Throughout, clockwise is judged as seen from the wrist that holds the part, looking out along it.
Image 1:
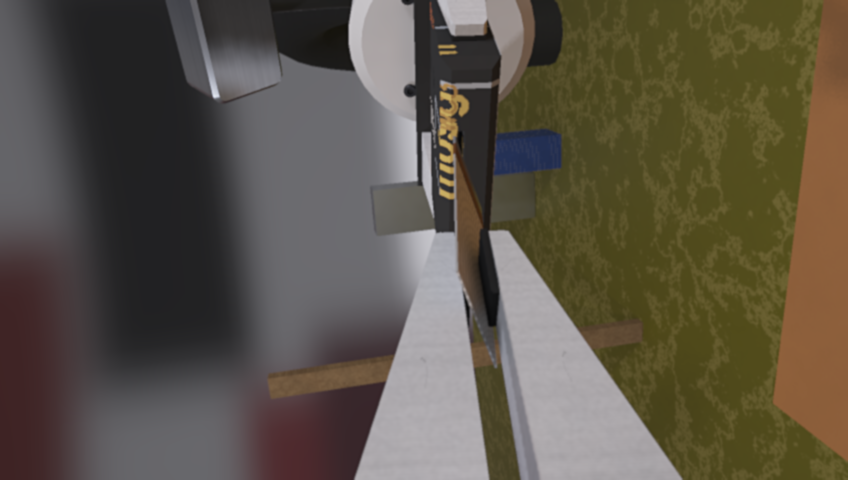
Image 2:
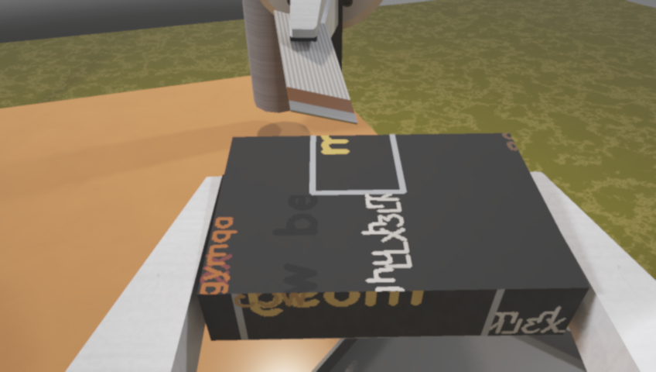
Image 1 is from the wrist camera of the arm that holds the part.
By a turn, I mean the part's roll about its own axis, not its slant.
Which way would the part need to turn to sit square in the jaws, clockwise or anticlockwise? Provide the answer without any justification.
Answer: clockwise
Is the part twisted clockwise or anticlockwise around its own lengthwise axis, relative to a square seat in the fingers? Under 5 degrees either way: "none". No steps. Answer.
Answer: anticlockwise
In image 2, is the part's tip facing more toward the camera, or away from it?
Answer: toward
